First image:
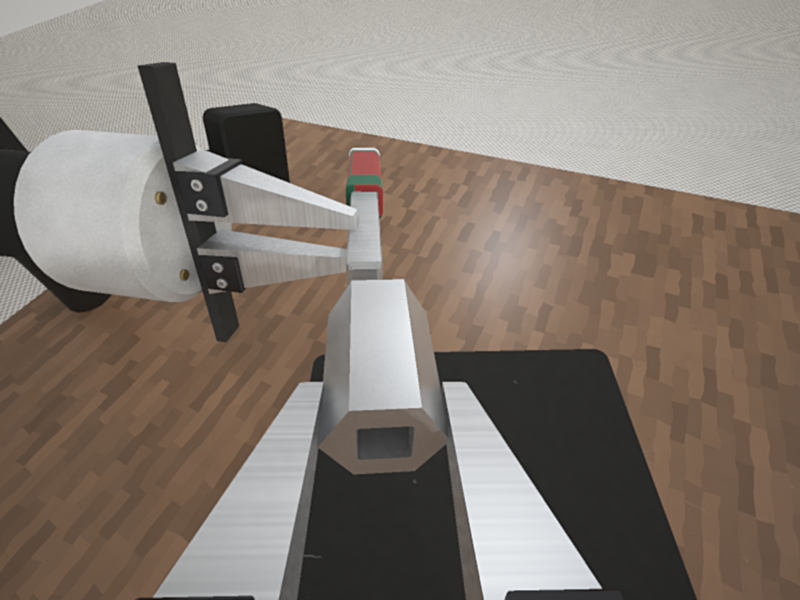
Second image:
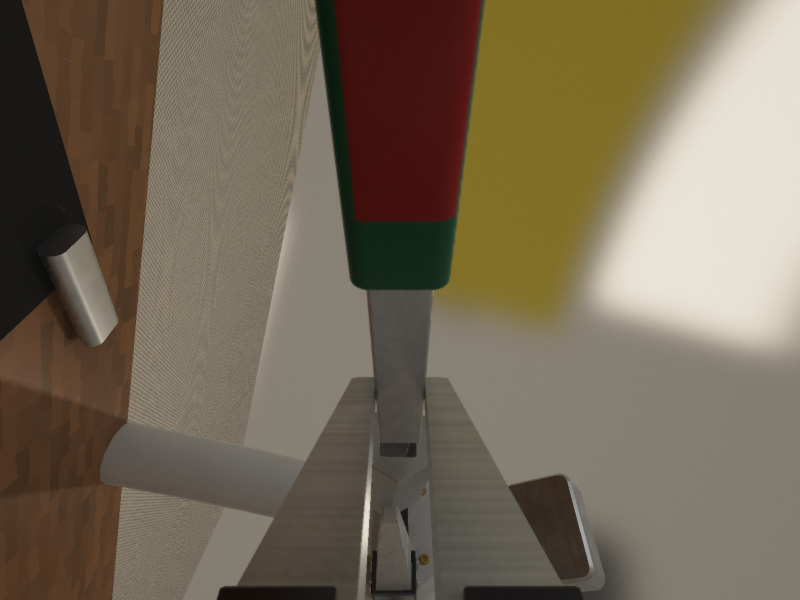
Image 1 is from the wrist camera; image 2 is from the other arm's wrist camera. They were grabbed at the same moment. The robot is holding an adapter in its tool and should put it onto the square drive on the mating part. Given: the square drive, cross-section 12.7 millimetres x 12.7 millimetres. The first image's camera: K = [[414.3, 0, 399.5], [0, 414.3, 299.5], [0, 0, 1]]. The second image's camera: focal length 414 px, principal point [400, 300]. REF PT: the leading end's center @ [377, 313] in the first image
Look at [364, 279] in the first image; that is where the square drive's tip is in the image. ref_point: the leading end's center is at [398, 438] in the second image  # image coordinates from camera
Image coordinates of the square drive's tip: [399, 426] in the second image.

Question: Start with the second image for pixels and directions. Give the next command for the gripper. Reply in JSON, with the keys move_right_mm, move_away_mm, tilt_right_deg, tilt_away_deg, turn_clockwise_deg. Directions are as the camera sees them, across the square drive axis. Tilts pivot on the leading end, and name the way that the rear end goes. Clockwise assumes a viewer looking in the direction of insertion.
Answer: {"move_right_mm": 0.6, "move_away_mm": -4.1, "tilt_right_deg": 5, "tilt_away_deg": -1, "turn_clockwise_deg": 0}
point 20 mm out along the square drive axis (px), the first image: [364, 313]
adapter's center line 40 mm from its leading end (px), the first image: [383, 423]
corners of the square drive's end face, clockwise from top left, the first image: [348, 267], [379, 266], [379, 292], [350, 292]
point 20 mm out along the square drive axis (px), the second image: [399, 451]
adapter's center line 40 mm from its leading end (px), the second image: [390, 476]
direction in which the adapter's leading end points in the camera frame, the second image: [0.09, -0.66, -0.74]
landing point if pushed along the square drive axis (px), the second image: [397, 414]
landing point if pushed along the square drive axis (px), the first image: [376, 281]
